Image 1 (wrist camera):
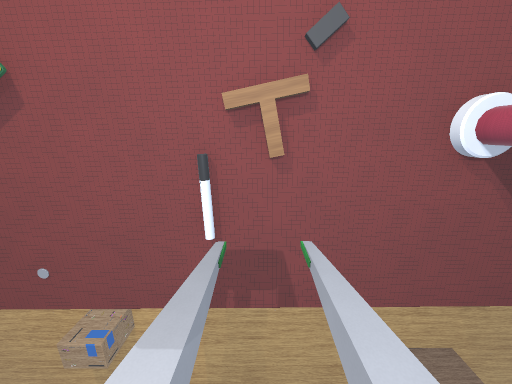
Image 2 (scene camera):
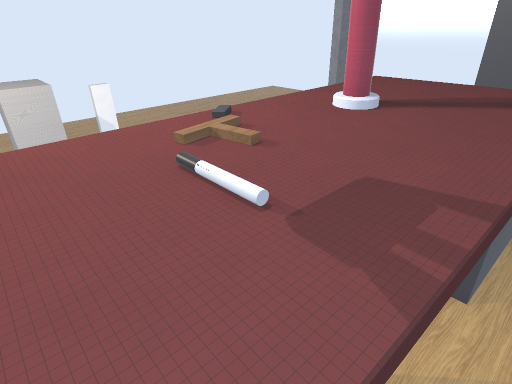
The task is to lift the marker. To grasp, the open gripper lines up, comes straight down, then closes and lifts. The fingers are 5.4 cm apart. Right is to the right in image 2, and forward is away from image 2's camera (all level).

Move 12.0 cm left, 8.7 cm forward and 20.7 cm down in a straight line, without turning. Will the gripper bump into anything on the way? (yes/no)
yes
